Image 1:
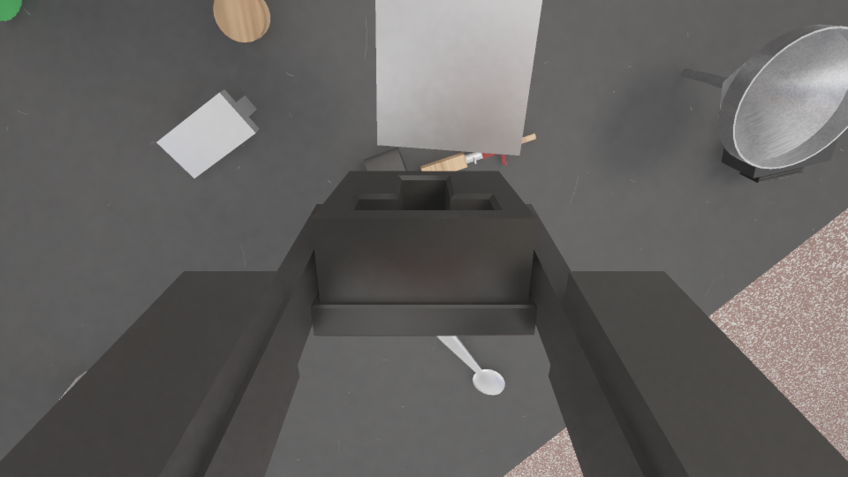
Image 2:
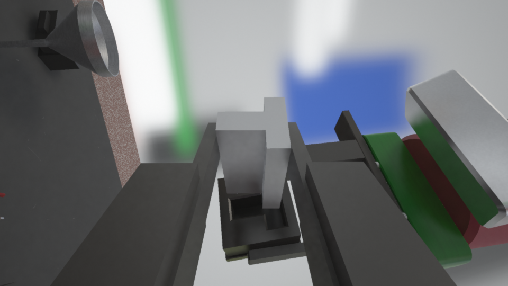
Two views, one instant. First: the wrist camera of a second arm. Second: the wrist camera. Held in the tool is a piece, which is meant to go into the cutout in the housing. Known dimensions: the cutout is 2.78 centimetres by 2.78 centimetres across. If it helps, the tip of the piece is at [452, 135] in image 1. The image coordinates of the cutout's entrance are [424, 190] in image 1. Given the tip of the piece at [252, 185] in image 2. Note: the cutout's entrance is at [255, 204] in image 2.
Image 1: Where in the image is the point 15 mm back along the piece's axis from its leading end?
[458, 57]

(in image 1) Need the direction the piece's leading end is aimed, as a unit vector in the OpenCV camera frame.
[-0.04, 0.89, 0.45]

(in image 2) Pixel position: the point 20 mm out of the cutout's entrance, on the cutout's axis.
[253, 188]

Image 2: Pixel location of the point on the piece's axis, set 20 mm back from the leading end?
[252, 163]

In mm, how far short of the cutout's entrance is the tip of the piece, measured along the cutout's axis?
11.8 mm

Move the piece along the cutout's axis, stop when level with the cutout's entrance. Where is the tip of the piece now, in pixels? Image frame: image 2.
[254, 194]

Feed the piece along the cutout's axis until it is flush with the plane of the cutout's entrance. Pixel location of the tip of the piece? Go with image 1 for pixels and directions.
[451, 190]

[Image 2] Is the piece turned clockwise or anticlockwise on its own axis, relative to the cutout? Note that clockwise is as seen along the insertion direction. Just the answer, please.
clockwise

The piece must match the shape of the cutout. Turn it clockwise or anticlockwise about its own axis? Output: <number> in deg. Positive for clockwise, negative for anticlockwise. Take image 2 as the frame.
-8

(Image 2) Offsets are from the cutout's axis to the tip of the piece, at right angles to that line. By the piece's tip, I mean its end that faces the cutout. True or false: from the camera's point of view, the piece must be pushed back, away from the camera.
False

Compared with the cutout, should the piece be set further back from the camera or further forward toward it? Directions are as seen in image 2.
Further forward

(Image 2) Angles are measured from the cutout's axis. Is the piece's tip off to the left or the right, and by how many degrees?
The left, 5°

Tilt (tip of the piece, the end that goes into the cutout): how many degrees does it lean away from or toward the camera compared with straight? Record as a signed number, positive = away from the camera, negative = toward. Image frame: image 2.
-2°

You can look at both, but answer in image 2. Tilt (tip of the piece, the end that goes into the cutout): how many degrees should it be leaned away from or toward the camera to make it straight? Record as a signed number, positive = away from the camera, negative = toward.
2°

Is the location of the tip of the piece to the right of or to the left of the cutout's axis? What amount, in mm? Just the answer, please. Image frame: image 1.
6.1 mm right

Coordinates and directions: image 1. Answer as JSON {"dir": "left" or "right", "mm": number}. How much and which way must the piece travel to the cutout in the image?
{"dir": "left", "mm": 6.1}
